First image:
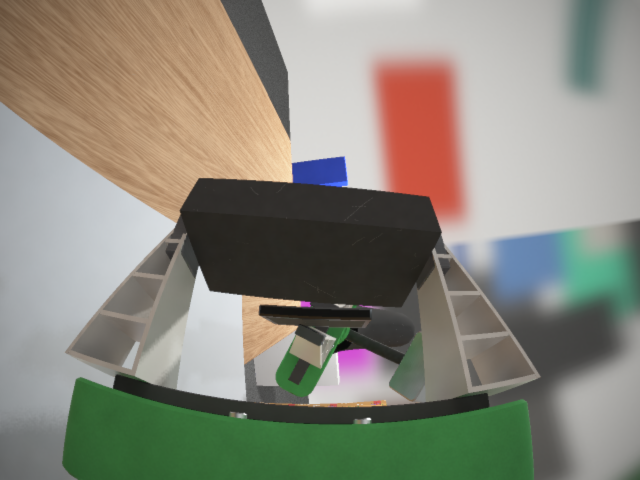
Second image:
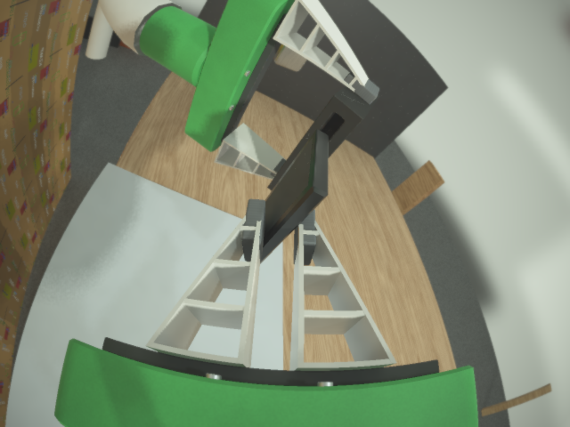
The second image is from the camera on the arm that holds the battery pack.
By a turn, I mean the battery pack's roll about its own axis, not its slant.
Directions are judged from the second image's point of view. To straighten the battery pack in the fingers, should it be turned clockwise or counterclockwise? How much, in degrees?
25 deg counterclockwise
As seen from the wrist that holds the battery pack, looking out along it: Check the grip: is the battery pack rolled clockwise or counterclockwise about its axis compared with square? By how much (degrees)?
25 deg clockwise
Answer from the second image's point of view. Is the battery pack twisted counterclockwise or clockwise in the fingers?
clockwise
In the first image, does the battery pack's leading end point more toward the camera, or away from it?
toward
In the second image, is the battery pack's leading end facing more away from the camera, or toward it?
away
